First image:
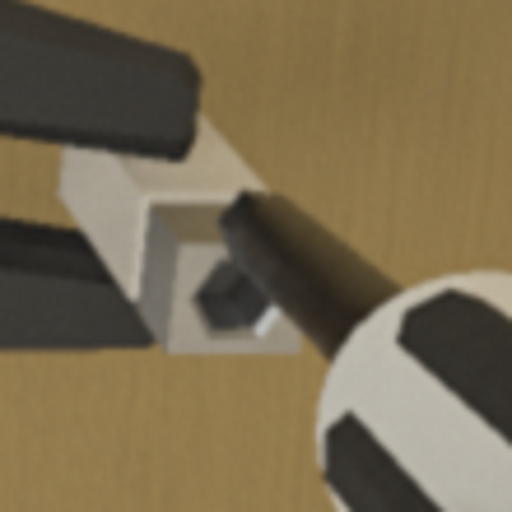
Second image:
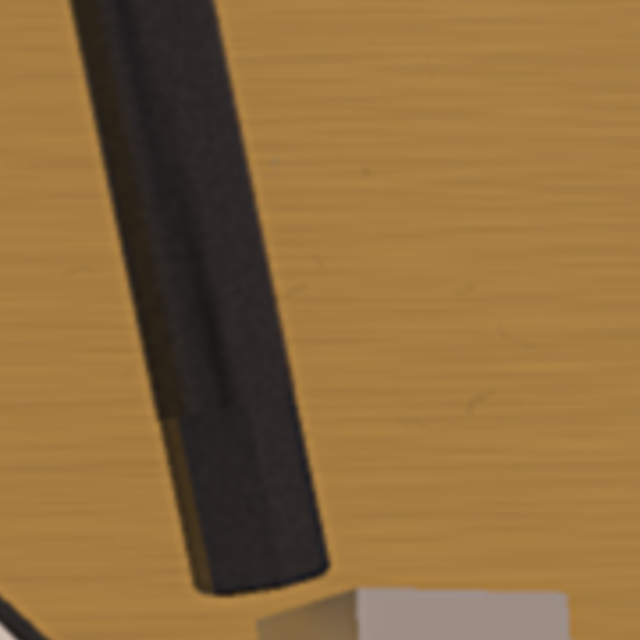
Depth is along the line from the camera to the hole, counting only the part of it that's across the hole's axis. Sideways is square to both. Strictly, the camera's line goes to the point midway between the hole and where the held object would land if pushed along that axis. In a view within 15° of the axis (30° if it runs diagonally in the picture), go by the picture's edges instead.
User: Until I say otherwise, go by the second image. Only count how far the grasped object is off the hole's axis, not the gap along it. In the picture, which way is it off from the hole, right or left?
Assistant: left
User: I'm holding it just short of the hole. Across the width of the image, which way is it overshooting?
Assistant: To the left.
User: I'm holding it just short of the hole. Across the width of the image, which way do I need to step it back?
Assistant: To the right.
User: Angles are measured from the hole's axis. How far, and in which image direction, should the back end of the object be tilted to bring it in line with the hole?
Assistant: 8° to the right
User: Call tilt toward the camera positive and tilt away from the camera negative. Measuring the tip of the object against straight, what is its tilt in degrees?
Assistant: -16°
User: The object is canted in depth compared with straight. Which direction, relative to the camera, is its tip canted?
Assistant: Away from the camera
